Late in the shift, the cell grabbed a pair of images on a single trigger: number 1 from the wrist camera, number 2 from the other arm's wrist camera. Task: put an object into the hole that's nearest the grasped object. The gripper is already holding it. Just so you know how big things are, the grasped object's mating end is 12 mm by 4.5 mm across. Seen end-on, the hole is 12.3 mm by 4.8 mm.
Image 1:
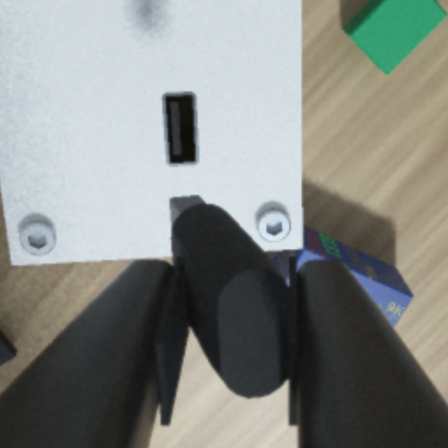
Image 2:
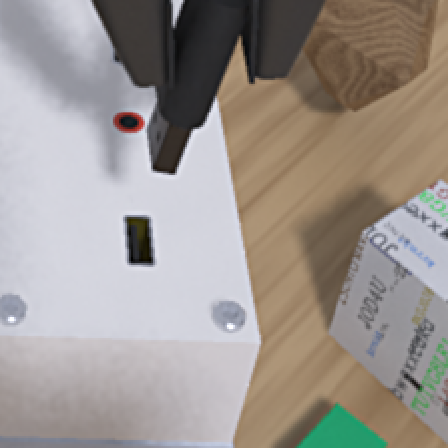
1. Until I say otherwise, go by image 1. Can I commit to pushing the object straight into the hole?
Not yet. Swing the object's tail end 10 degrees left and 5 degrees away from the camera, pivoting on its leading end. Shift the object 7 mm toward the camera. Then guide it straight in.
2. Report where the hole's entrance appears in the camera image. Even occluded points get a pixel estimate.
(180, 129)
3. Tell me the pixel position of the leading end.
(186, 235)
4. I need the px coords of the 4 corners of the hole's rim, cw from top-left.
(165, 95), (192, 94), (196, 162), (169, 163)
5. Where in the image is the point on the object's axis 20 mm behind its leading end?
(217, 279)
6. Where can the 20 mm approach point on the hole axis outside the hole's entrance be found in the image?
(183, 162)
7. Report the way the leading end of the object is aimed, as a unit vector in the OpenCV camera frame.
[-0.31, -0.29, 0.91]
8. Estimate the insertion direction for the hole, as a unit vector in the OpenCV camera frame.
[-0.14, -0.38, 0.91]
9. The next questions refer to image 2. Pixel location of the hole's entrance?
(139, 240)
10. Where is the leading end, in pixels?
(160, 152)
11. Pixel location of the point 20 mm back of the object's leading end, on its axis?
(192, 68)
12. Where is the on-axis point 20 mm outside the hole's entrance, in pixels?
(150, 174)
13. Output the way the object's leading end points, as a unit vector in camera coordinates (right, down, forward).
[-0.22, 0.81, 0.55]
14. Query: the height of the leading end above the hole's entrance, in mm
33 mm
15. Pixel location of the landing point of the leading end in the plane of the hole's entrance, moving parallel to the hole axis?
(141, 267)
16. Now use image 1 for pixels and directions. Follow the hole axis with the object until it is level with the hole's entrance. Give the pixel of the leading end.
(182, 167)
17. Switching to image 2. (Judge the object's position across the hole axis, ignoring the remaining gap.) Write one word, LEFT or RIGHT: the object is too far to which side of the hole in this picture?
RIGHT
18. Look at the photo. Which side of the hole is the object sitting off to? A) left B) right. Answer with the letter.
B
